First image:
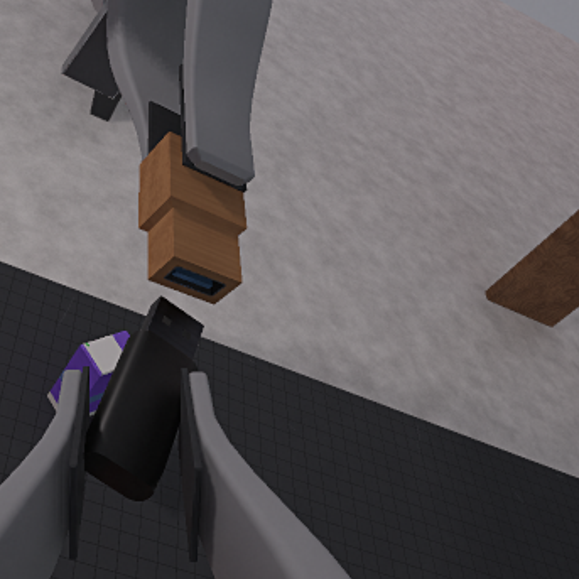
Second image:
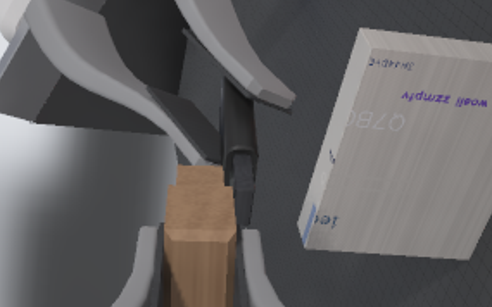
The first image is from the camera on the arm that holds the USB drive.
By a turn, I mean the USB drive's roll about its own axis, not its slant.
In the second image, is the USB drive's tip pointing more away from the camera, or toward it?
Toward
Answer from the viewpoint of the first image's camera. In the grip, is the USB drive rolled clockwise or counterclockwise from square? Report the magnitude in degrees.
Clockwise, 31°
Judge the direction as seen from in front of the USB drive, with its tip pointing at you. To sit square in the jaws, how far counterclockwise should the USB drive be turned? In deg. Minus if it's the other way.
-31
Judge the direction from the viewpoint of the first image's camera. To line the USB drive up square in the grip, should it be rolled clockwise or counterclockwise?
Counterclockwise
